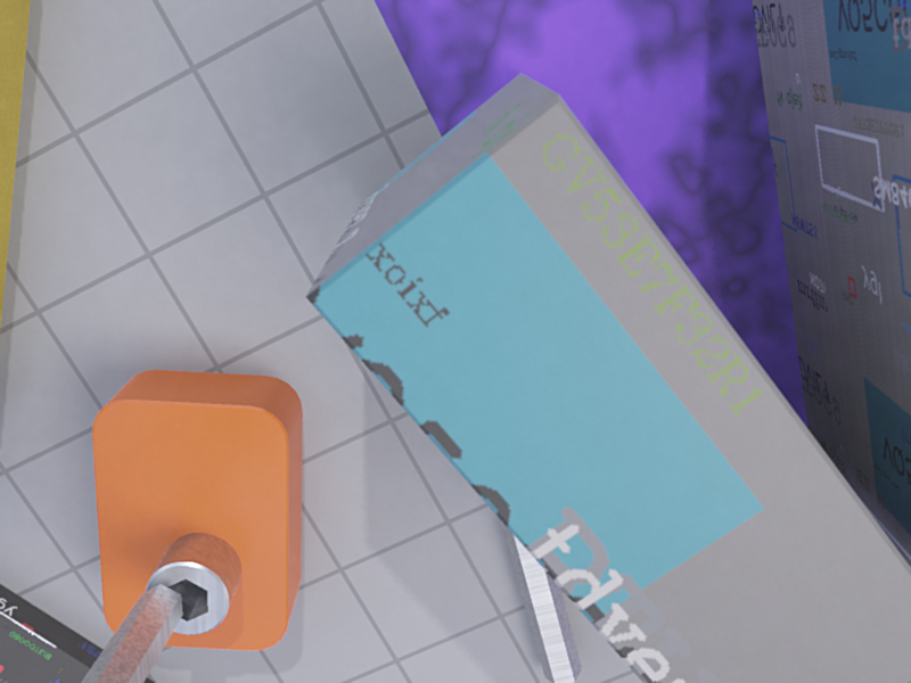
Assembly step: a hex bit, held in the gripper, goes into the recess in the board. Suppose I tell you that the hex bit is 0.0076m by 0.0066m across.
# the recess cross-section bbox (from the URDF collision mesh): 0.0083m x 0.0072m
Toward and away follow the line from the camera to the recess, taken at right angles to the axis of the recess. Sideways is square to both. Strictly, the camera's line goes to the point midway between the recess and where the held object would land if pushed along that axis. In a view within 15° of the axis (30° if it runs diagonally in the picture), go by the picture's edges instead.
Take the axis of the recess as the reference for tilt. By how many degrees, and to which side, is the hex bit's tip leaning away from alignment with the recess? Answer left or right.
3 degrees, right

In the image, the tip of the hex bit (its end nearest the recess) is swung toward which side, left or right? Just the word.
right

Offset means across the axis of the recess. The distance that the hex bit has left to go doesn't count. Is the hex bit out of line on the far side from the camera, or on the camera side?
On the far side from the camera, 2 mm.

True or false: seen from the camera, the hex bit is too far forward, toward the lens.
False

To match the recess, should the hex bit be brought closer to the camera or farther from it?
Closer

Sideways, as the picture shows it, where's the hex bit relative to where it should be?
Too far left

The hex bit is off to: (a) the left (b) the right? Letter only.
a

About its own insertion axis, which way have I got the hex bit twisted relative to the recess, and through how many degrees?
Counterclockwise, through 3 degrees.

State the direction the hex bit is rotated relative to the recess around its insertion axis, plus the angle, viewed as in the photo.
counterclockwise, 3°

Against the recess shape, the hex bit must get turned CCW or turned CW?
CW
